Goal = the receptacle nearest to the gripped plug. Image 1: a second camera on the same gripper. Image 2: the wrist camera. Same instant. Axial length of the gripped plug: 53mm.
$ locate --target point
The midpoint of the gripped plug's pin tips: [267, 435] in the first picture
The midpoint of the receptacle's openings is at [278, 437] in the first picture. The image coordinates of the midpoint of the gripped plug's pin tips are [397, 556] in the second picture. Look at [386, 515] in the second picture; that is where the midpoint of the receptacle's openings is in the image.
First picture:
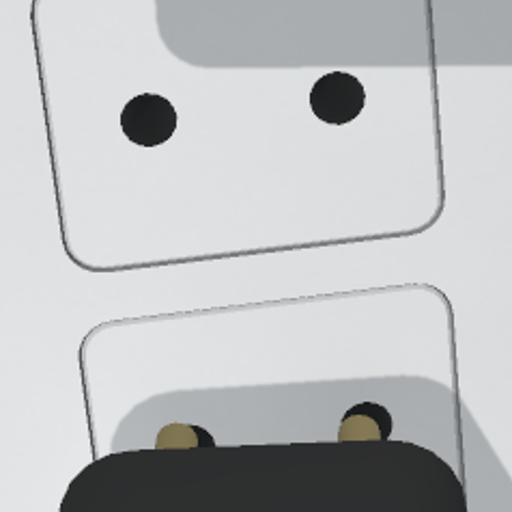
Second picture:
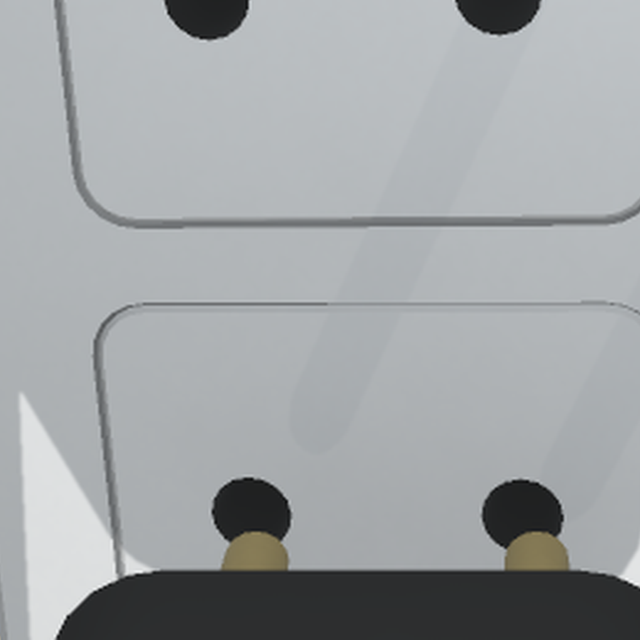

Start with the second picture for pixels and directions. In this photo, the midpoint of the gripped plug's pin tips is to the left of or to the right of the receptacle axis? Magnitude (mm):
right, 1.6 mm

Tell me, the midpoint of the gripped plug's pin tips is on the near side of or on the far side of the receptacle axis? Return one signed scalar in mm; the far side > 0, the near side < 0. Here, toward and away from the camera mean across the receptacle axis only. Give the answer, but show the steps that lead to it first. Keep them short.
The second picture: tip at [397, 556], receptacle at [386, 515]
The first picture: tip at [267, 435], receptacle at [278, 437]
Let g be the gap along the axis, d the offset away from the second picture's camera, and s the offset to the right in the second picture
s ≈ 1.6 mm
In the second picture it looks 2.3 mm out along the axis: 0.52 g + 0.86 d - 0.01 s = 2.3
In the first picture it looks -0.4 mm out along the axis: 0.52 g - 0.8 d - 0.31 s = -0.4
Solving: g = 2.2 mm, d = 1.3 mm
=> 1.3

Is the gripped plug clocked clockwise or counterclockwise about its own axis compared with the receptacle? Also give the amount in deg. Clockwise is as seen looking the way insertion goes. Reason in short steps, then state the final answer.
Across its tip, its midline runs from [227, 556] to [567, 556]
Matched to the receptacle, that would run from [227, 562] to [567, 550]
So it's rolled about 2° clockwise
=> clockwise, 2°

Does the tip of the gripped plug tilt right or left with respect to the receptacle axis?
left

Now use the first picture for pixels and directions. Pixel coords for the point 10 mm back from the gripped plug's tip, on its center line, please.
[265, 490]

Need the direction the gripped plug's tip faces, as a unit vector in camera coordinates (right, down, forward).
[0.01, -0.26, 0.97]

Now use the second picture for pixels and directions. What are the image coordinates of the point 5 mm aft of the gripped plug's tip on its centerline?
[391, 597]

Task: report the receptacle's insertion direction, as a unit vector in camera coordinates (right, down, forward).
[0.09, -0.25, 0.97]

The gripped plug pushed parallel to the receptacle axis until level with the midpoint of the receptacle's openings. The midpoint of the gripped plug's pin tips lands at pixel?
[402, 539]

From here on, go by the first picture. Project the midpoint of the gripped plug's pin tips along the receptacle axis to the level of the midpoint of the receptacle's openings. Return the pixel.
[266, 423]
